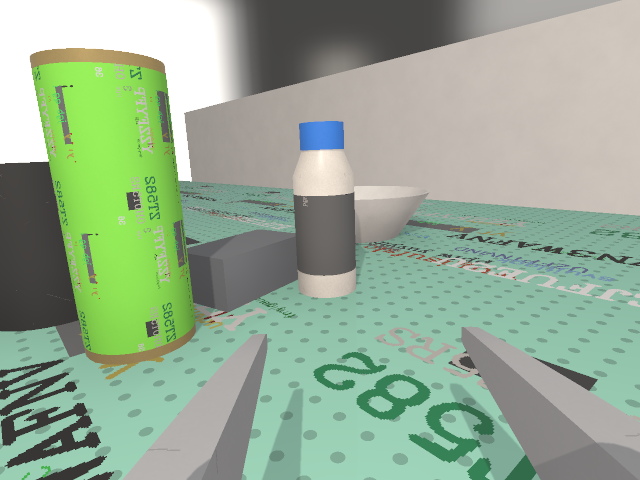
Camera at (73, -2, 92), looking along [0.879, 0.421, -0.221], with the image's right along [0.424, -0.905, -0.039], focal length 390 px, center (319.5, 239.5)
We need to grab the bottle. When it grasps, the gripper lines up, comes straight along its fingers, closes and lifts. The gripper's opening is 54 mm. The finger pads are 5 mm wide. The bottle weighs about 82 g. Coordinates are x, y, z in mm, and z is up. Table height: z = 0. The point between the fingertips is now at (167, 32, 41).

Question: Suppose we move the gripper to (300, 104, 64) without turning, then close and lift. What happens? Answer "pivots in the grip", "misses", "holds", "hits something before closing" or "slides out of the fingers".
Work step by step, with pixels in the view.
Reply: Open fingertips: (281, 197) and (365, 194)
Their height above the table: 64 mm
Way in: clear.
The fingers overlap it by 16 mm from their tips.
Width at the pads: 38 mm
Once gripped, the pads press on it about 10° from head-on.
Weight: about 82 g
Center of mass: (324, 217)
The pads can hold that.
Answer: holds
